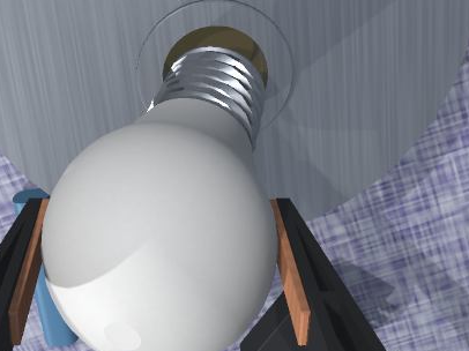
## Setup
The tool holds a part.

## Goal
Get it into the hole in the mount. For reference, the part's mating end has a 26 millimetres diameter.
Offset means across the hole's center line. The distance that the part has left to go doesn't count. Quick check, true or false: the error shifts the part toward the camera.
False

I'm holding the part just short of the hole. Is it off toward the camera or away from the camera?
It's off away from the camera.

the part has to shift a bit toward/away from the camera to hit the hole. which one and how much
toward, 2 mm

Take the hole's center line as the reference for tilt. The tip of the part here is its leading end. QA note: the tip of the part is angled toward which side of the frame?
Right

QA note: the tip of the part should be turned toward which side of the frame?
Left

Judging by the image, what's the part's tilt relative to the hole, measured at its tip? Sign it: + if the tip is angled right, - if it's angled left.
17°

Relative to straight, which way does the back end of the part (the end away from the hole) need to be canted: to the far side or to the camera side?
Camera side
